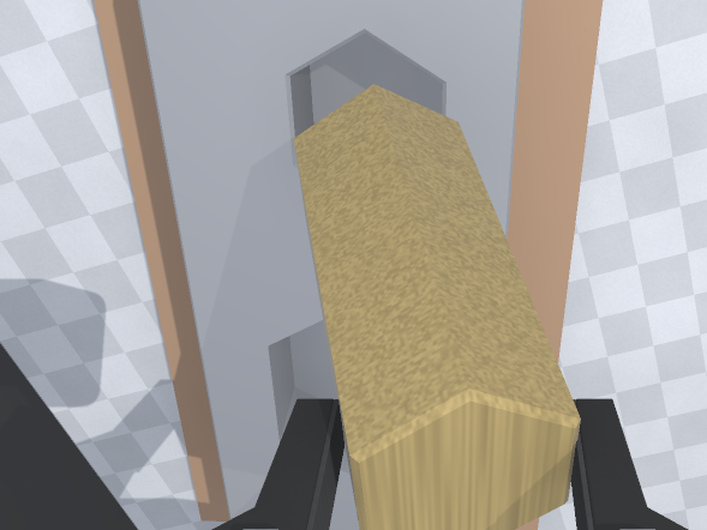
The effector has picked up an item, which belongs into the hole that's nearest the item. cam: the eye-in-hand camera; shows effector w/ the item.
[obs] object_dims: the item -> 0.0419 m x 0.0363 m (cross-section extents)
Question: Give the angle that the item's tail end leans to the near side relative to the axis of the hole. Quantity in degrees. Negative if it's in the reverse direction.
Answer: -5.8
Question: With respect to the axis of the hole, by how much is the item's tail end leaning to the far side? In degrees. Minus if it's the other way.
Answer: 5.8
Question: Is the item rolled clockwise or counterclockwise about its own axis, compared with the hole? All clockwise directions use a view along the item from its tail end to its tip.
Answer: Counterclockwise
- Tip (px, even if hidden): (379, 169)
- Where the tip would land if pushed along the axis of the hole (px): (389, 125)
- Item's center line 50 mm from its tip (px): (419, 309)
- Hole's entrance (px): (367, 125)
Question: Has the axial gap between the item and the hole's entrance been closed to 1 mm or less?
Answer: No
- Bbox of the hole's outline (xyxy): [290, 39, 442, 201]
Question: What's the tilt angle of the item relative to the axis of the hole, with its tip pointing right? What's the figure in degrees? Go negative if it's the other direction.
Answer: -15.4
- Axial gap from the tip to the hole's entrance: 29 mm
